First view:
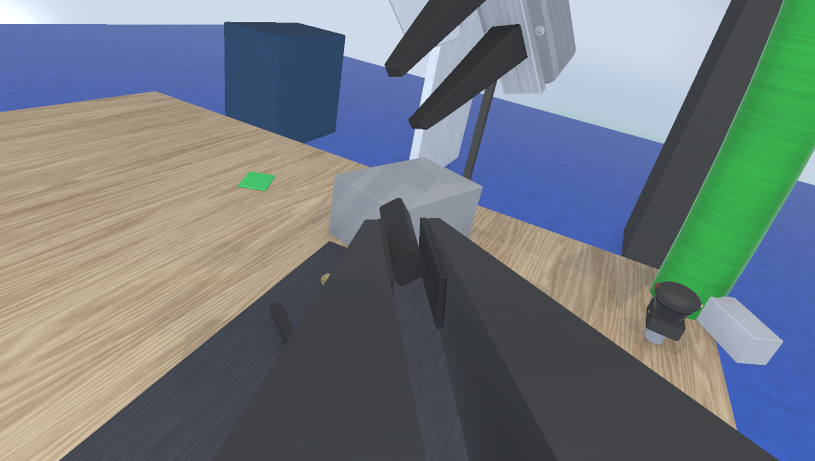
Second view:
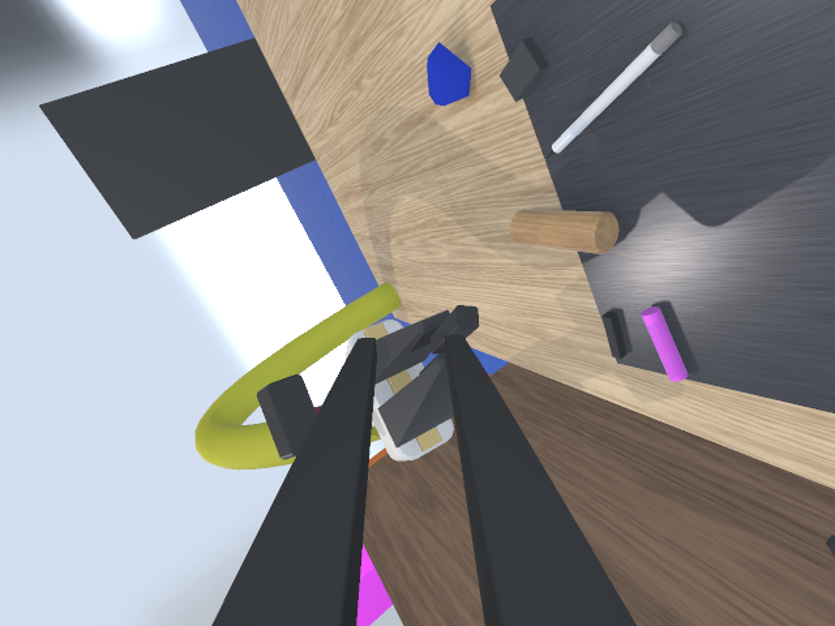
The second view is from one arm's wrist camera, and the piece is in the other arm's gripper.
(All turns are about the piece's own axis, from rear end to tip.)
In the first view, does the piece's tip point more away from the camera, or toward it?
Away
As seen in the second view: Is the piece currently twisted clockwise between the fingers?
Yes
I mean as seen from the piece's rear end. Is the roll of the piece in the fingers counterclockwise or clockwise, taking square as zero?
Counterclockwise
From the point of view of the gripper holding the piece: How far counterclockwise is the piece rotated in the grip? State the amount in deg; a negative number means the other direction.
+28
